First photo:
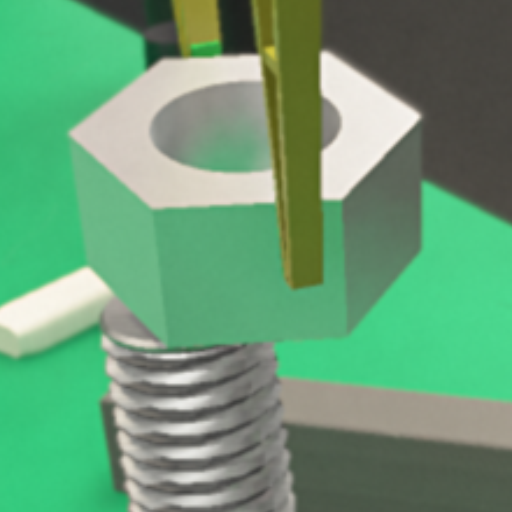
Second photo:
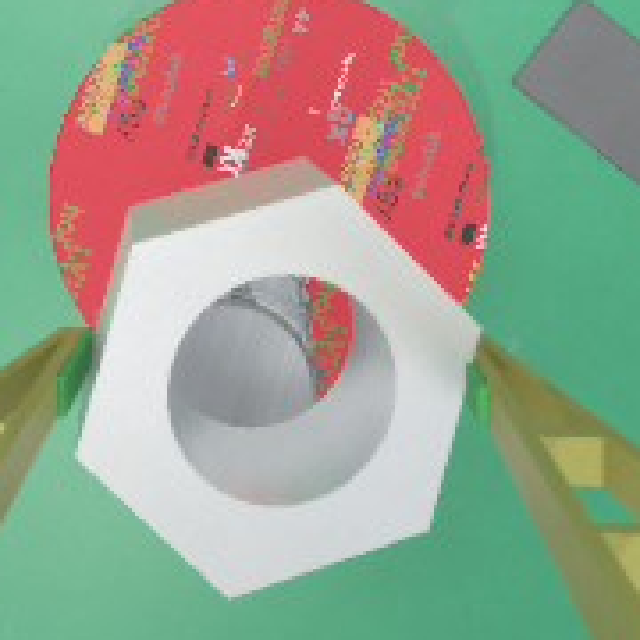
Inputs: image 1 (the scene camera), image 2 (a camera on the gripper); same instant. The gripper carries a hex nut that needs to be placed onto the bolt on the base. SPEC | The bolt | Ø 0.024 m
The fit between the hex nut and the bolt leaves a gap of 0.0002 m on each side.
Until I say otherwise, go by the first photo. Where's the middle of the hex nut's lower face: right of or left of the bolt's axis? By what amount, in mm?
right, 10.3 mm
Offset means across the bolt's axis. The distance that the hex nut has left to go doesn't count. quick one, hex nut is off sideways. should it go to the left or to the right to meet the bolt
to the left
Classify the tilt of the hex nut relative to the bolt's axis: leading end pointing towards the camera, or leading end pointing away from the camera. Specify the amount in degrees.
away, 9 degrees
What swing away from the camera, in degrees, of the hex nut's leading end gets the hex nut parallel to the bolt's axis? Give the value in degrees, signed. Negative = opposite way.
-9
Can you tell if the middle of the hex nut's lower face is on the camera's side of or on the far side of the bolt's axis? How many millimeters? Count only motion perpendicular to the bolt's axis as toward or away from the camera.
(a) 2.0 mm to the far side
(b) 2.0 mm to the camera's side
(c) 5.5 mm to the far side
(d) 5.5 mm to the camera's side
b
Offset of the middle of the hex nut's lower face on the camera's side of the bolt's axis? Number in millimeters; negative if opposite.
2.0
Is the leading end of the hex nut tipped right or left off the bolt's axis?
left
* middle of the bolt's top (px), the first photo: [184, 304]
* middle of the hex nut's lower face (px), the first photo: [256, 260]
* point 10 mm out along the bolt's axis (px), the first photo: [174, 237]
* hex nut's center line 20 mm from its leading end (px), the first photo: [246, 127]
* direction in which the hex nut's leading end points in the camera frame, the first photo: [0.00, 0.80, 0.60]
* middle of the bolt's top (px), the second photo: [227, 389]
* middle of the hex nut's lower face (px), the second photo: [256, 329]
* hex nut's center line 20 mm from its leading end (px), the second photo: [283, 389]
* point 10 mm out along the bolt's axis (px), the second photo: [223, 420]
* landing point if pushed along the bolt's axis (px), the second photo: [257, 315]
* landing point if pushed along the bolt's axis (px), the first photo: [261, 301]
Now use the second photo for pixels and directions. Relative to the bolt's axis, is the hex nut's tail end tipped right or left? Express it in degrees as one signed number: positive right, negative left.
9
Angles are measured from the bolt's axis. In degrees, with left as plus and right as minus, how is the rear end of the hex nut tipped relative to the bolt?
-9°
